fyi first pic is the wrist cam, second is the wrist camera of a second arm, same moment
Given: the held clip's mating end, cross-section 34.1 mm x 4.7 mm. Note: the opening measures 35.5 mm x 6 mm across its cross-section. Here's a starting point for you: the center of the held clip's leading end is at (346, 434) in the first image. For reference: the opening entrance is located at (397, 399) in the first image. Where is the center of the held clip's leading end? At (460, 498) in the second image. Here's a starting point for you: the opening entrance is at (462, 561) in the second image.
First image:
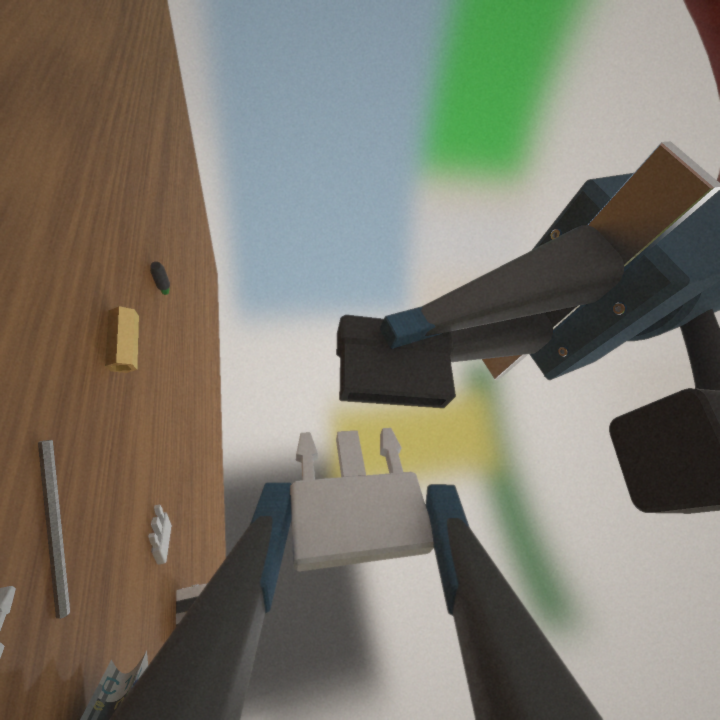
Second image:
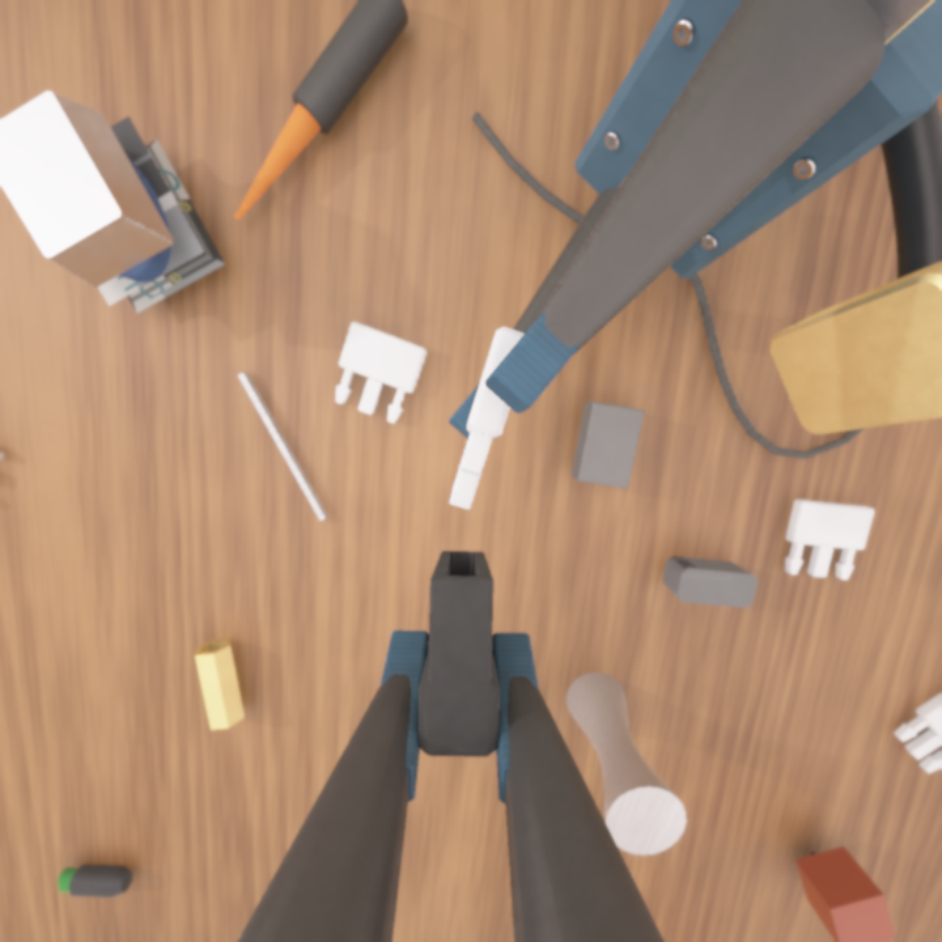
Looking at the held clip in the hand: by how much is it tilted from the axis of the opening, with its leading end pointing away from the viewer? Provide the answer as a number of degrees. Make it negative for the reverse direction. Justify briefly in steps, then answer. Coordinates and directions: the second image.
If it were straight, the held clip would be seen about 90° from end-on
It's seen about 83° from end-on
Its tail end leans 90 - 83 = 7° toward the viewer, so its leading end points away from the viewer
=> 7
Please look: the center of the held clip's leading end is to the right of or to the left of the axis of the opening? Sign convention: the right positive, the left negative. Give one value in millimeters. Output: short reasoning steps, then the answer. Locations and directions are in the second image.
Leading end at (460, 498), opening at (462, 561)
Gap along the axis ≈ 13.7 mm
Pushed straight in, it lands at (458, 551)
Its miss has a component of 4.0 px to the left
Scale that way ≈ 4.24 px/mm
Offset = 4.0 / 4.24 = 0.9 mm
=> -0.9
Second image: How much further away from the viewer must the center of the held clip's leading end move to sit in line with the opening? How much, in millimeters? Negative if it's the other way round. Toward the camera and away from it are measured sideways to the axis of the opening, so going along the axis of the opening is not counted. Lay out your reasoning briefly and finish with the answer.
The second image: leading end at (460, 498), opening at (462, 561)
The first image: leading end at (346, 434), opening at (397, 399)
Let g be the gap along the axis, d the offset away from the second image's camera, and s the offset to the right in the second image
s ≈ -0.9 mm
In the second image it looks 16.1 mm out along the axis: 0.99 g + 0.14 d = 16.1
In the first image it looks -17.5 mm across the axis (right is positive): -0.95 d + 0.3 s = -17.5
Solving: g = 13.7 mm, d = 18.1 mm
=> -18.1
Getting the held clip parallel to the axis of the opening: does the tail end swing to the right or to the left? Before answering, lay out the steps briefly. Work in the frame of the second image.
Leading end at (460, 498)
30 mm back along its center line: (496, 384)
If it were straight, that would be at (462, 380)
The difference has a component of 33.1 px to the right
At about 3.97 px/mm, that's 33.1 / 3.97 = 8.3 mm
Its tail end leans asin(8.3 / 30) = 16° that way, so its leading end points to the left
=> Left
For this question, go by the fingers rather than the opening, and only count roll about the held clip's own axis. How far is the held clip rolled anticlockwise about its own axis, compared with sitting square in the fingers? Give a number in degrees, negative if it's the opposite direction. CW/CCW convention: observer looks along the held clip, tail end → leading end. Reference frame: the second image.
-8
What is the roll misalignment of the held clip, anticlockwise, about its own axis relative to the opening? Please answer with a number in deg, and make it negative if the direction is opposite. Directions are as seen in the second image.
1
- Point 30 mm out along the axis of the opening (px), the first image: (402, 485)
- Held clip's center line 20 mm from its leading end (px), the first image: (355, 490)
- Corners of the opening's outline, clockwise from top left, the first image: (349, 392), (447, 399), (440, 405), (346, 399)
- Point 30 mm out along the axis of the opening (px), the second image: (465, 423)
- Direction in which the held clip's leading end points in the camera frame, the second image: [-0.30, 0.95, 0.10]
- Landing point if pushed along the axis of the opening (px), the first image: (346, 396)
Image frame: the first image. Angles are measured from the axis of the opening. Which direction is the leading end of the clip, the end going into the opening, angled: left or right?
left
